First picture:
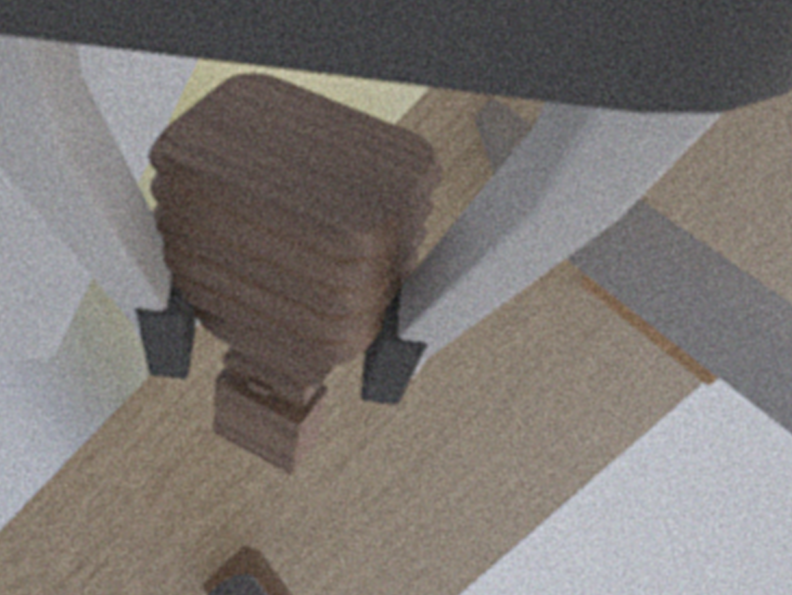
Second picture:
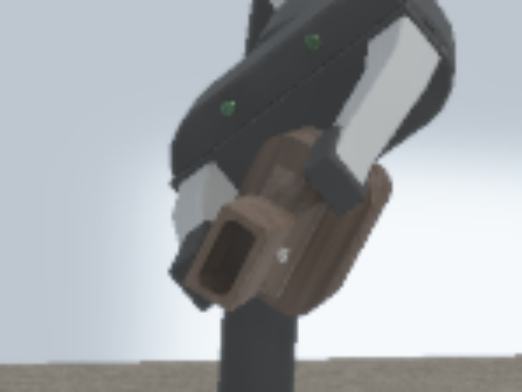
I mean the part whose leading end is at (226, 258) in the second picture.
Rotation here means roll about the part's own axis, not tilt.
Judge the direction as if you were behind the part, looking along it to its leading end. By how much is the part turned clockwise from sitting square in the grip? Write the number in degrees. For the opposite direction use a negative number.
26
